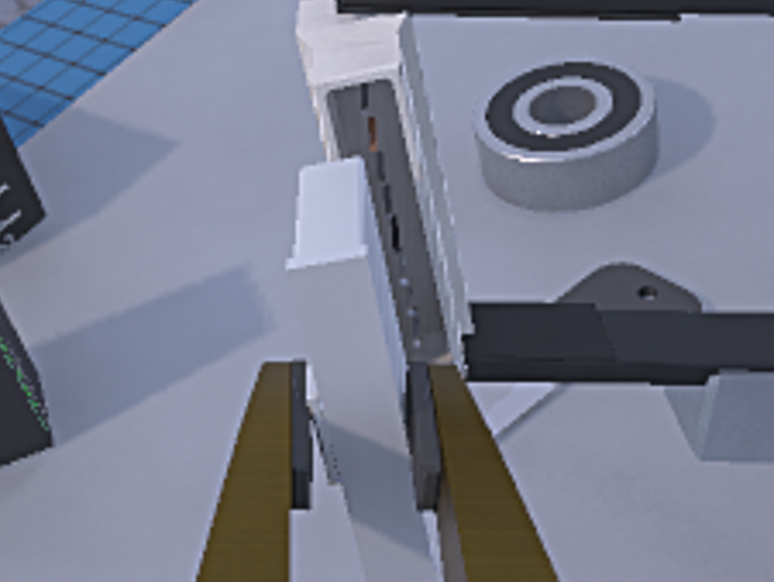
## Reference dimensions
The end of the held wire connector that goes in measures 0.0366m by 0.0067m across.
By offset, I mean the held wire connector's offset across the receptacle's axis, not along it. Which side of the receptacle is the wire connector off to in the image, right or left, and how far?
Left, 3.5 mm
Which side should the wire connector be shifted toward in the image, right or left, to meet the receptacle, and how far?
Right, 3.5 mm
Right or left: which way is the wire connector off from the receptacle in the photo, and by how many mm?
Left, 3.5 mm
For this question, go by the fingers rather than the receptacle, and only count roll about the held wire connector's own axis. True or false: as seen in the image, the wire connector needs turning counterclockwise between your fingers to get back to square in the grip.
False
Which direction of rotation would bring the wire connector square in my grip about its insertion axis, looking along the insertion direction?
Clockwise
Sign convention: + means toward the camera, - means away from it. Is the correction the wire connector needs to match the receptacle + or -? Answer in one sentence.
The correction is +.
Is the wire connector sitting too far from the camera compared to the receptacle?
Yes
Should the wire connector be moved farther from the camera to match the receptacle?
No
